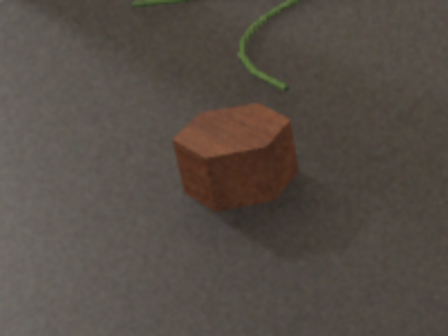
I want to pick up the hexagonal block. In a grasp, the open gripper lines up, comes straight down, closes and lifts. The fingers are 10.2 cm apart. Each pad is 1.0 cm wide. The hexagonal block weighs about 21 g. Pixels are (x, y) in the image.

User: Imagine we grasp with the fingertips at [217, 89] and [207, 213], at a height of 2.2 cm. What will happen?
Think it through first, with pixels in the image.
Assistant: Way in: clear.
The fingers overlap it by 0.4 cm from their tips.
Width at the pads: 3.9 cm
Once gripped, the pads press on it head-on.
Weight: about 21 g
Center of mass: [237, 155], 0.8 cm horizontally from the middle of where it's gripped
The pads can hold that.
Answer: It's held firmly, and lifts cleanly.
